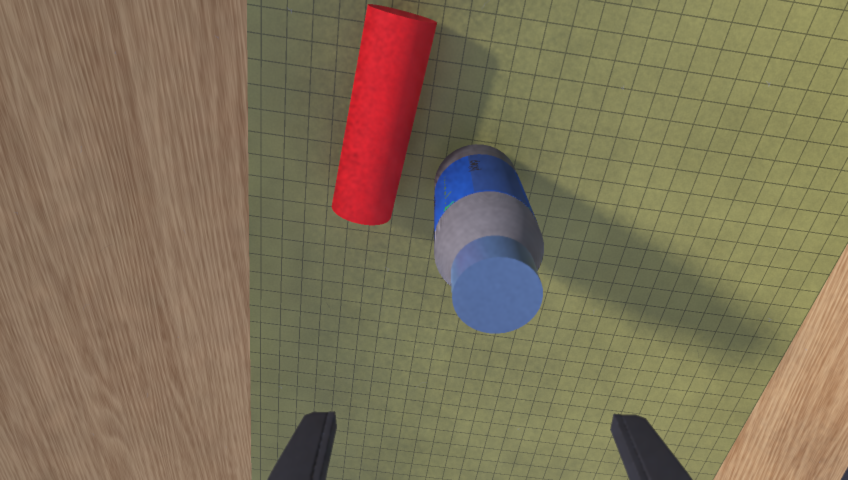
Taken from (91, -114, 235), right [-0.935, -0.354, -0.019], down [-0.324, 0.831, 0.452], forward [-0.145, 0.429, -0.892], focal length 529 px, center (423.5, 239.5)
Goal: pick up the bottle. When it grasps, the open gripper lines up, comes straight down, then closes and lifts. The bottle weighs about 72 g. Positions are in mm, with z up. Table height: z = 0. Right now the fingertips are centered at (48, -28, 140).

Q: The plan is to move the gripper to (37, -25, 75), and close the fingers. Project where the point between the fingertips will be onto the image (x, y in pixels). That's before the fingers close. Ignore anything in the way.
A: (487, 297)

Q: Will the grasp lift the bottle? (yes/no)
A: no

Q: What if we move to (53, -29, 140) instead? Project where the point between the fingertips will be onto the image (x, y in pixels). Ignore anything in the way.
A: (456, 411)
